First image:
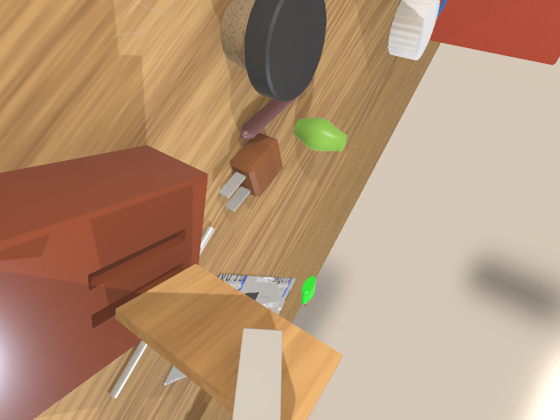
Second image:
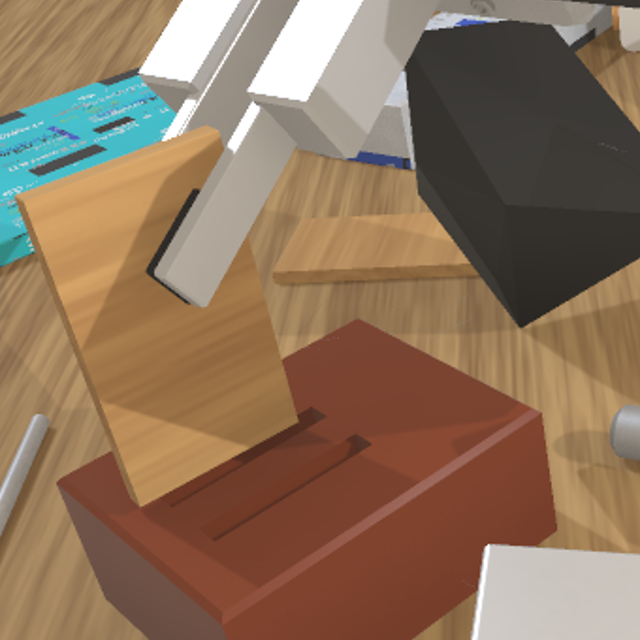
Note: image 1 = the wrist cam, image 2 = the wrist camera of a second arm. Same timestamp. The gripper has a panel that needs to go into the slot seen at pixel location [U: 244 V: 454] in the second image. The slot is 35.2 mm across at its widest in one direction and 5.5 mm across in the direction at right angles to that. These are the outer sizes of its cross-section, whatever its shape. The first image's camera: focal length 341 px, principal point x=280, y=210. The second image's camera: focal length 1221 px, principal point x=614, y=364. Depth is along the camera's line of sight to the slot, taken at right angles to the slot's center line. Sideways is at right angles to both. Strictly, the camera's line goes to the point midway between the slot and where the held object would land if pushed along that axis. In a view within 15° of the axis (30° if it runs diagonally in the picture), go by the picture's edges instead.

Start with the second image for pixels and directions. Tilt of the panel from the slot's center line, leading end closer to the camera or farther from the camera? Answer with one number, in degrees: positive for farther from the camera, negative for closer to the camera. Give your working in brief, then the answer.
If it were straight, the panel would be seen about 55° from end-on
It's seen about 55° from end-on
Its tail end leans 55 - 55 = 0°
=> 0

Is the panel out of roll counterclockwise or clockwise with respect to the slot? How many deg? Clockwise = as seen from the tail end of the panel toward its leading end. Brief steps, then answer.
Across its leading end, its midline runs from x=135, y=503 to x=293, y=418
Matched to the slot, that would run from x=137, y=505 to x=291, y=417
So it's rolled about 3° clockwise
=> 3° clockwise

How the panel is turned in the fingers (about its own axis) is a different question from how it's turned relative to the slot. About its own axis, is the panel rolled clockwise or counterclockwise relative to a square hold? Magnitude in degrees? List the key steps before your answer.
Across its leading end, its midline runs from x=135, y=503 to x=293, y=418
Square in the fingers, that would run from x=150, y=512 to x=278, y=411
So it's rolled about 16° clockwise
=> 16° clockwise

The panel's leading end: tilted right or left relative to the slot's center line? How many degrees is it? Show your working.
Leading end at x=217, y=459
50 mm back along its center line: x=141, y=225
If it were straight, that would be at x=141, y=225
The difference has a component of 0.0 px right
At about 6.31 px/mm, that's 0.0 / 6.31 = 0.0 mm
Its tail end leans asin(0.0 / 50) = 0° that way
=> 0°

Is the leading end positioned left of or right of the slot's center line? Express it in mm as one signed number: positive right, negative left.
-5.0

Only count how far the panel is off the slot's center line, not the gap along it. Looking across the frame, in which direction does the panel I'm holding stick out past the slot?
To the left.

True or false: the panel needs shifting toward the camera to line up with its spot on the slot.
False

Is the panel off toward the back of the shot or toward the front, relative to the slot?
Toward the front
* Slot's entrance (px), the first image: x=143, y=291
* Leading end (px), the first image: x=159, y=287
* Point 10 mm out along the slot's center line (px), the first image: x=164, y=307
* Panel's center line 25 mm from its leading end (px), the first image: x=215, y=326
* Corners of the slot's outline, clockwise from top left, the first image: x=91, y=315, x=183, y=262, x=182, y=273, x=92, y=329
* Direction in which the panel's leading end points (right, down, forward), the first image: [-0.83, -0.39, 0.39]
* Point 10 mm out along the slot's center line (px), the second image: x=232, y=413
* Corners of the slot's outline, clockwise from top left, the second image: x=156, y=495, x=311, y=406, x=327, y=416, x=171, y=507
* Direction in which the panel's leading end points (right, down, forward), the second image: [0.07, 0.83, 0.56]
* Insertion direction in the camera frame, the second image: [0.07, 0.83, 0.56]
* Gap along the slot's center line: 1.9 mm
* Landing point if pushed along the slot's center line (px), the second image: x=220, y=467
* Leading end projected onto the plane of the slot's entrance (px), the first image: x=155, y=285

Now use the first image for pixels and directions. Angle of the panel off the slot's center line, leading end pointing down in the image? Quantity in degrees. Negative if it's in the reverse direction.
0
